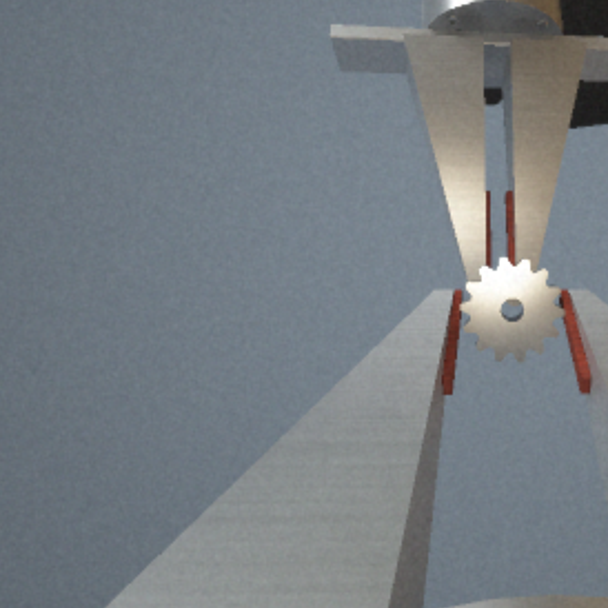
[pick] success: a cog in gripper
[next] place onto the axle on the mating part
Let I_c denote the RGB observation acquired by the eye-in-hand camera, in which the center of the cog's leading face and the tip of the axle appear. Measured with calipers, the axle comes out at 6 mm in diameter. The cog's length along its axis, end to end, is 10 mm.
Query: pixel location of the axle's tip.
x=514, y=295
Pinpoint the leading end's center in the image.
x=511, y=306
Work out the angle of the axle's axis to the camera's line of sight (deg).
9 degrees
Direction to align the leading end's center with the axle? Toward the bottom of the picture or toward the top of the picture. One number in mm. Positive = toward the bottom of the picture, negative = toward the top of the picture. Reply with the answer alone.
-3
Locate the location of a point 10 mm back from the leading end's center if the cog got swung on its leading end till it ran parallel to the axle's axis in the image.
x=516, y=309
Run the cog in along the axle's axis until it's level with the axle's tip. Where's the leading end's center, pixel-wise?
x=510, y=305
